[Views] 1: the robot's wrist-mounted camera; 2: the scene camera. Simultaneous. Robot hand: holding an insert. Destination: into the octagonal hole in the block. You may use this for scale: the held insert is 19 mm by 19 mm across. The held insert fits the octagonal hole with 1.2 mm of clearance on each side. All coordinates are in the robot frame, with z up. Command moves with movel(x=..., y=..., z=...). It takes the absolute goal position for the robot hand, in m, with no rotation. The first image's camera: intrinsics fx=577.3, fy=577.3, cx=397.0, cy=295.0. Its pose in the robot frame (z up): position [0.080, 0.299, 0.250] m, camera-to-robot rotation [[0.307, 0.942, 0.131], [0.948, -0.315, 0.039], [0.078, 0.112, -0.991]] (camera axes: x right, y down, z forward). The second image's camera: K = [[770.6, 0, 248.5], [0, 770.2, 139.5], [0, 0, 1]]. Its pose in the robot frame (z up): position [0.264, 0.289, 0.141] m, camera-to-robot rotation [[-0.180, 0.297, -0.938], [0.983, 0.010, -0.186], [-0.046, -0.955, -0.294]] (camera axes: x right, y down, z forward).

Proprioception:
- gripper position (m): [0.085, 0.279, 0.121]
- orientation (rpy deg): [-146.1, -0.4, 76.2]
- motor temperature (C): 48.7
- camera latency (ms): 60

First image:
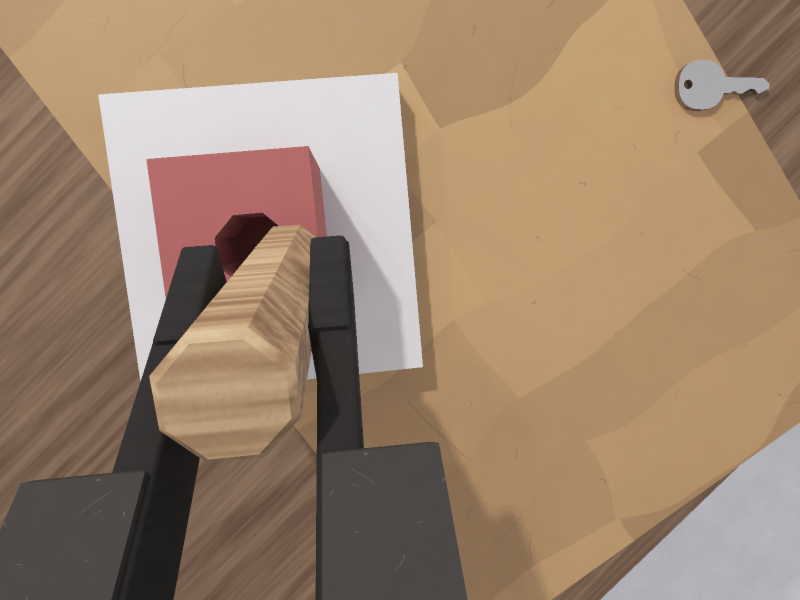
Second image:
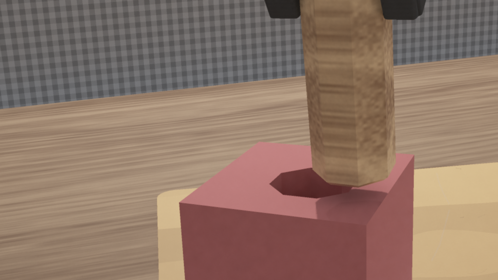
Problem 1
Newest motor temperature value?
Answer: 48.7 C
